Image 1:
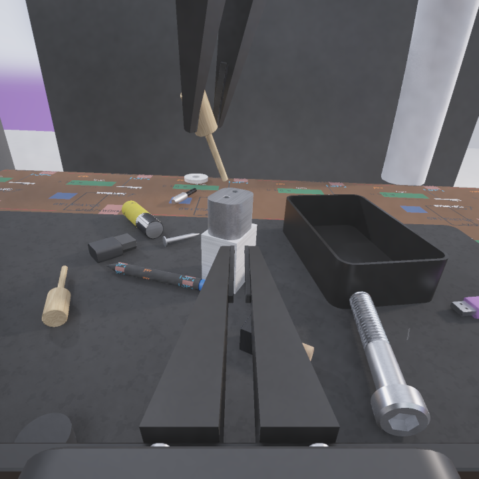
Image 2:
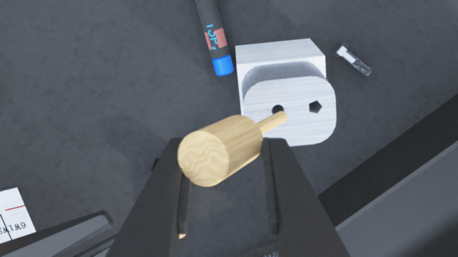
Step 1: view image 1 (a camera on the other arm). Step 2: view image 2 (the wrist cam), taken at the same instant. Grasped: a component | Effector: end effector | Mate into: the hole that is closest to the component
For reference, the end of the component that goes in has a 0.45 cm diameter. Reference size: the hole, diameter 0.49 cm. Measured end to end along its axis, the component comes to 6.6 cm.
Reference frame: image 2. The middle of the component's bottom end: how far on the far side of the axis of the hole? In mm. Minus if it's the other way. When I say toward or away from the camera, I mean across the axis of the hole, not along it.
-1.6
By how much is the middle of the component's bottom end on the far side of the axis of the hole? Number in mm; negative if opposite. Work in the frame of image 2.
-1.6
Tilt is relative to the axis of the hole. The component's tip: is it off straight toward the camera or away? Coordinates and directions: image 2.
Away, by 14°.
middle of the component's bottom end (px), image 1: (225, 179)
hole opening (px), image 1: (226, 197)
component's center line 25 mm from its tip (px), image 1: (214, 150)
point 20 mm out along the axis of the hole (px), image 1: (227, 171)
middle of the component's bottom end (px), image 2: (281, 116)
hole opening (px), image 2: (277, 110)
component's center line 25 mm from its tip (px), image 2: (257, 129)
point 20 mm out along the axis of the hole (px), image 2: (282, 126)
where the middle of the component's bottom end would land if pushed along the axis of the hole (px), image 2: (278, 106)
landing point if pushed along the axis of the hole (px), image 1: (224, 196)
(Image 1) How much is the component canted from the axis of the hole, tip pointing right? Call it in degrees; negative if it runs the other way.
18
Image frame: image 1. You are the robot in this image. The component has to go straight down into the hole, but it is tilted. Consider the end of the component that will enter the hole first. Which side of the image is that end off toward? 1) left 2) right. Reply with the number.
2
